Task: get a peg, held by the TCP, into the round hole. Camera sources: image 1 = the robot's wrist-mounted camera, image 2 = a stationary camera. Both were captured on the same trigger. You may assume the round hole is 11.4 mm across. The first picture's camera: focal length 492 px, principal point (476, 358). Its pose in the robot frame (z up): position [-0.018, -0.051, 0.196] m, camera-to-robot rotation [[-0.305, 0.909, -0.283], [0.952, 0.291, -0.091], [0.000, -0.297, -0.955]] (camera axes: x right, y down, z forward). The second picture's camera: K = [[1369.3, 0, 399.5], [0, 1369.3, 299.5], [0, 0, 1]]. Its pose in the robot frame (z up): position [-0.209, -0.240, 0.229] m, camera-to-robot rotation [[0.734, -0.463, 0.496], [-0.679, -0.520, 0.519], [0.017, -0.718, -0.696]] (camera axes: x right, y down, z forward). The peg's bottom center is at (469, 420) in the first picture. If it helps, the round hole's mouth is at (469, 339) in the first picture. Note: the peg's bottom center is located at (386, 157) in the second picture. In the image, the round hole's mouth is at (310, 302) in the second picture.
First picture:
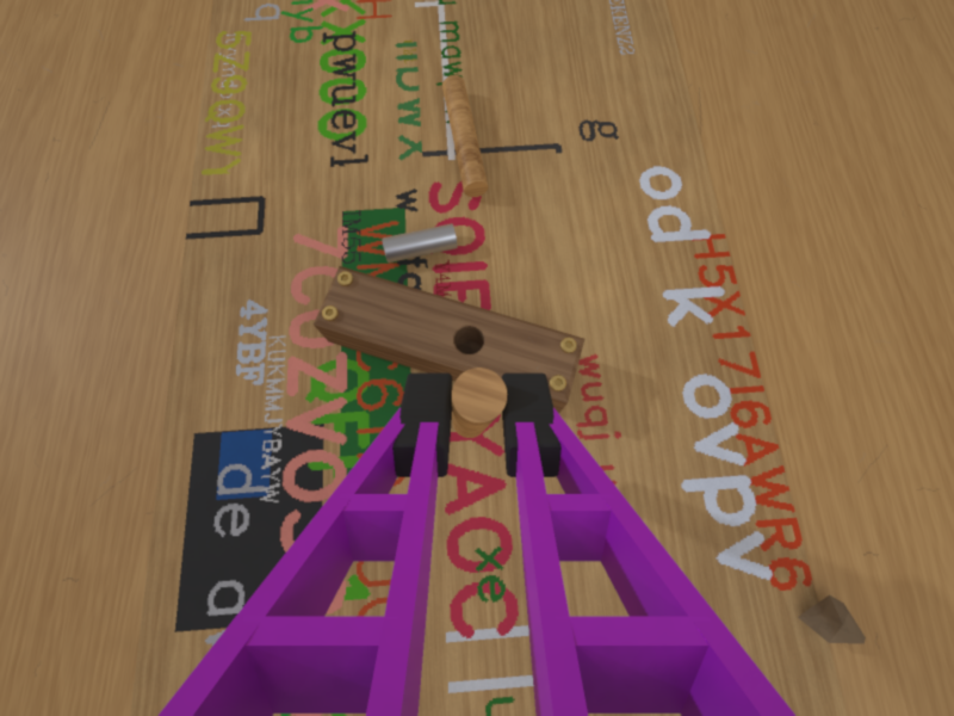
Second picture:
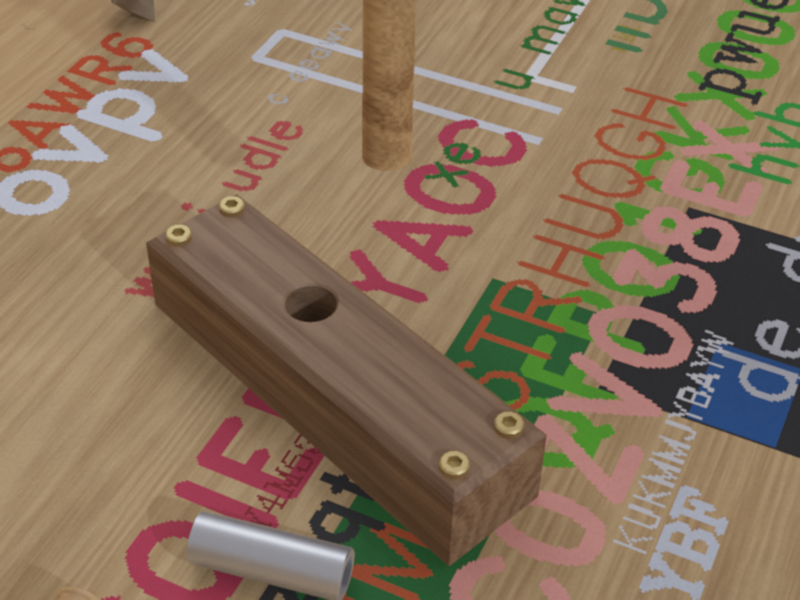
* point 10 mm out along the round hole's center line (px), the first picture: (468, 330)
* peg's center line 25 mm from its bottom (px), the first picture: (472, 412)
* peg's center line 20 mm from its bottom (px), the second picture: (388, 78)
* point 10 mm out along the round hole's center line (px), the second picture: (309, 268)
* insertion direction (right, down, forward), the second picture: [-0.02, 0.72, 0.70]
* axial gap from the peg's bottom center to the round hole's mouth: 17 mm
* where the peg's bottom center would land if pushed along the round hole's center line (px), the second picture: (386, 214)
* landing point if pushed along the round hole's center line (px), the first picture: (470, 428)
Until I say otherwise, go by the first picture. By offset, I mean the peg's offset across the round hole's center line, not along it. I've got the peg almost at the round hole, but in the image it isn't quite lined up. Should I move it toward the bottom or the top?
top
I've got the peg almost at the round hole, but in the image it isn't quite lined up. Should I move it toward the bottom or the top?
top
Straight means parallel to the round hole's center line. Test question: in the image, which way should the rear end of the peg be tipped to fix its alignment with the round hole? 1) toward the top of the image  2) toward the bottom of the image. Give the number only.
1
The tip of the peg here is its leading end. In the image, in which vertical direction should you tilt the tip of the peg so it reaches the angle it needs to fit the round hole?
Down
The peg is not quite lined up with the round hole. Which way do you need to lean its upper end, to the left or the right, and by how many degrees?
To the left, 3°
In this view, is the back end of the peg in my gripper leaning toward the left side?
No
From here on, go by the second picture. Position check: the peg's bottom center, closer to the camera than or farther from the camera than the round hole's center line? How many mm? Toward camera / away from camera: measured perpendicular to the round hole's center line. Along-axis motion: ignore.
29 mm farther
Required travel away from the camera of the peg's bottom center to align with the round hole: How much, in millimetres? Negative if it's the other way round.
-29
